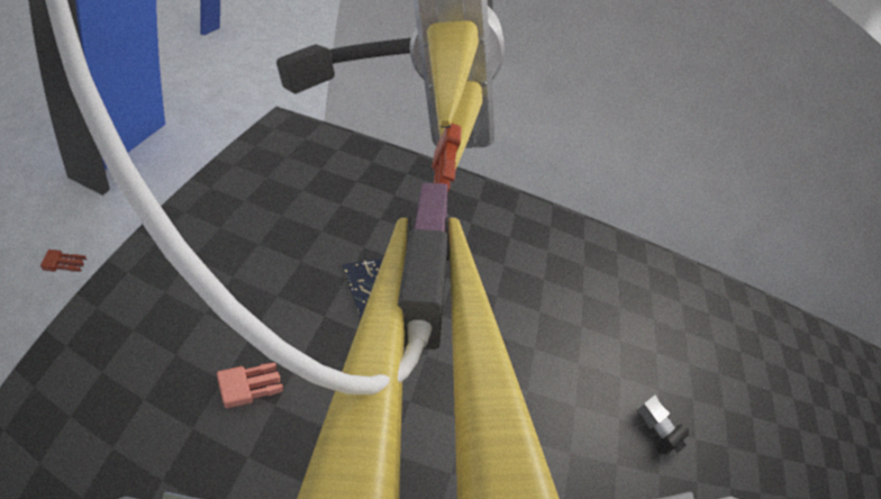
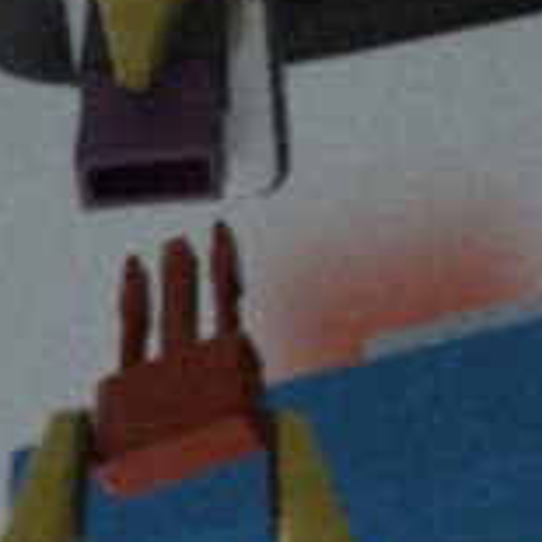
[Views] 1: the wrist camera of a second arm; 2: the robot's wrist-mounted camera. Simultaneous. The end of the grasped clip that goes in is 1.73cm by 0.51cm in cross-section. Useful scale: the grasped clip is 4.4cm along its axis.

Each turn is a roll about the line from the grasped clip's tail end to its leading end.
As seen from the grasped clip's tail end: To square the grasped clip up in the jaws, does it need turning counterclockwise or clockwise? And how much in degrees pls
Clockwise, 27°
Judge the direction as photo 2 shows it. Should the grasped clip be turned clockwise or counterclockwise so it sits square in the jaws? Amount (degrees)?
Clockwise, 27°
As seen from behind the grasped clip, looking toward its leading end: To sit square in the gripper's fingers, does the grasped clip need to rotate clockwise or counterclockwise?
Clockwise
